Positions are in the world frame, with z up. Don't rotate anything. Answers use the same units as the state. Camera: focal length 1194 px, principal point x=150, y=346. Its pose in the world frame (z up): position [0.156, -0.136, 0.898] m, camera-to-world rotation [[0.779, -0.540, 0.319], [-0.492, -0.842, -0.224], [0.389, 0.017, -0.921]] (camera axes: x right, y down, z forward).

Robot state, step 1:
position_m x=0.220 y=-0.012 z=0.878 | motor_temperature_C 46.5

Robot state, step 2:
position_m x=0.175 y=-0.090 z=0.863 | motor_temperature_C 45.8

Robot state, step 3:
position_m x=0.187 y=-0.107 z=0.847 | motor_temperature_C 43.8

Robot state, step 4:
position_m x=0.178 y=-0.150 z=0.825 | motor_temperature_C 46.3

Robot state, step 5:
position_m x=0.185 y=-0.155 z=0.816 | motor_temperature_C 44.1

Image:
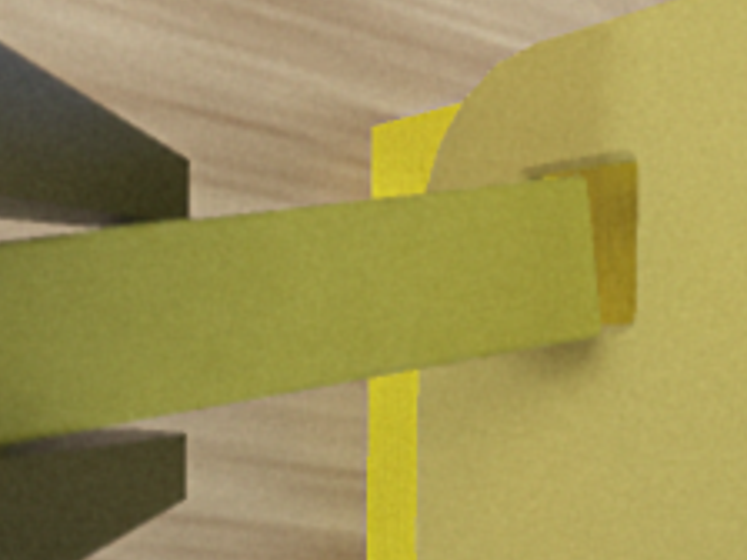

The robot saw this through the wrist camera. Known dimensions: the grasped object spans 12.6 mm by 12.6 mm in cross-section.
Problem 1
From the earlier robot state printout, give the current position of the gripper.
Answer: x=0.185 y=-0.155 z=0.816

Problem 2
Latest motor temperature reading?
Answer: 44.1 C

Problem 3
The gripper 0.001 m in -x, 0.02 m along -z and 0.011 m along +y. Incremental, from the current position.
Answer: x=-0.001 y=0.011 z=-0.020

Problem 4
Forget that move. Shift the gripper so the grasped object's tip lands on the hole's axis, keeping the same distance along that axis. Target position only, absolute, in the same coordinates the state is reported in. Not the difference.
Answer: x=0.186 y=-0.154 z=0.816

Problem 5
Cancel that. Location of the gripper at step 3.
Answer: x=0.187 y=-0.107 z=0.847
